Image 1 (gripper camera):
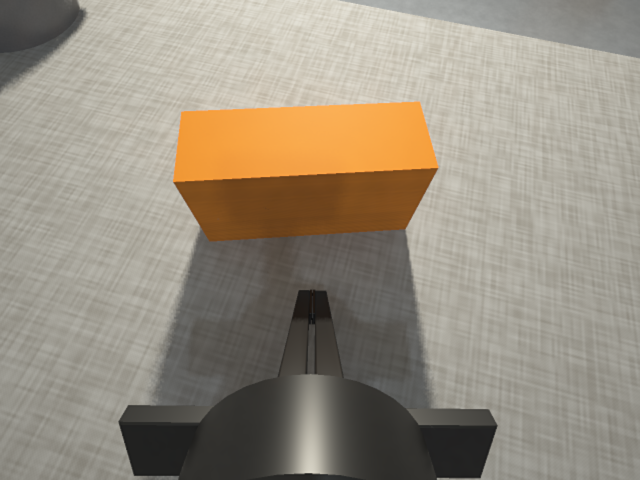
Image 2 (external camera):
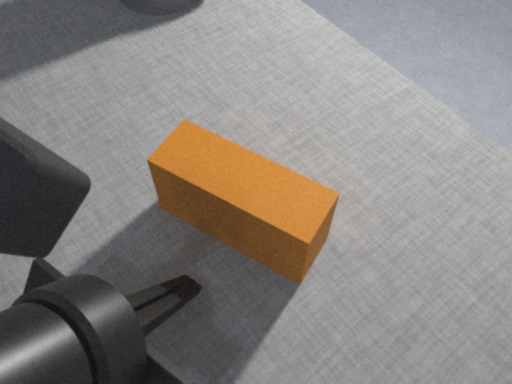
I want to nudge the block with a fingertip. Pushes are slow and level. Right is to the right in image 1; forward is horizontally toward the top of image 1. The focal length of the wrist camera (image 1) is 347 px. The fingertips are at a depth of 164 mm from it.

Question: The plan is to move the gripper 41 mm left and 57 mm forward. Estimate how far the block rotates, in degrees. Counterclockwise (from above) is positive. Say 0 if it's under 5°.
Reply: -24
